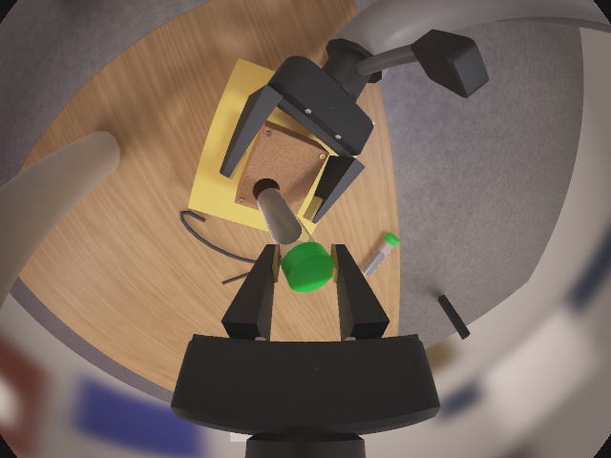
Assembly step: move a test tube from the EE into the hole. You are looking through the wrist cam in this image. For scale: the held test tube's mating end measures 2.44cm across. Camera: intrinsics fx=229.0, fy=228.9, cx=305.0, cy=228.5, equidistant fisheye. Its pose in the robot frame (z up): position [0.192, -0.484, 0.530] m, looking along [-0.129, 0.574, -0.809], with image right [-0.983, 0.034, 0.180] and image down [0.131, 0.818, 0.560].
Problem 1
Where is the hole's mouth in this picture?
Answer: (266, 191)
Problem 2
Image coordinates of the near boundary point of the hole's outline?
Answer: (265, 178)
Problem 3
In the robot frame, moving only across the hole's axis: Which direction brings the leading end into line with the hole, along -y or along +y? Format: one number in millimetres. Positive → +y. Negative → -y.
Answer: -5.1
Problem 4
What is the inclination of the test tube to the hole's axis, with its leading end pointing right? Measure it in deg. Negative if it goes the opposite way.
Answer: -11
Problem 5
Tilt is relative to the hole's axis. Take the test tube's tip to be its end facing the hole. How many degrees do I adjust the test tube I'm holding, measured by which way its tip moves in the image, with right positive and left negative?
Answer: 11°
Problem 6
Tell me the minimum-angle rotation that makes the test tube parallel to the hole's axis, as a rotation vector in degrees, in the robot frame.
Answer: [0, 11, 0]
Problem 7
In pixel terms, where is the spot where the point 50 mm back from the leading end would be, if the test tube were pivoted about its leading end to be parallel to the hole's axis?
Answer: (273, 231)
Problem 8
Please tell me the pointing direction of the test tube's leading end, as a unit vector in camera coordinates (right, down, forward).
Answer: [-0.36, -0.53, 0.77]
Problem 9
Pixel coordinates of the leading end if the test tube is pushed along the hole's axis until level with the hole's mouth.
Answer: (269, 195)
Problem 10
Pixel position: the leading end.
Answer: (269, 200)
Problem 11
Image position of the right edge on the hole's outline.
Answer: (280, 189)
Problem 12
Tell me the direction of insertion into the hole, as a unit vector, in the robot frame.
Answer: [0.00, 0.00, -1.00]
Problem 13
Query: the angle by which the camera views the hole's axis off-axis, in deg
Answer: 25 deg
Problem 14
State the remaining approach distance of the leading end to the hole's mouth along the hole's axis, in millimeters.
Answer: 9.3 mm
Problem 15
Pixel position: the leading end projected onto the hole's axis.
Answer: (266, 195)
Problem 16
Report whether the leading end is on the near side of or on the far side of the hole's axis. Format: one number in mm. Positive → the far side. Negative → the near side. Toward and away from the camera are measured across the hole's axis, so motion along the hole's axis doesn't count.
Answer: 5.0
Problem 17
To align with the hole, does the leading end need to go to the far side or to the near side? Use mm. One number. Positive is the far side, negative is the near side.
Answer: -5.0
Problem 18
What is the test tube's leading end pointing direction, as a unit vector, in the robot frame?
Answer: [0.19, -0.01, -0.98]
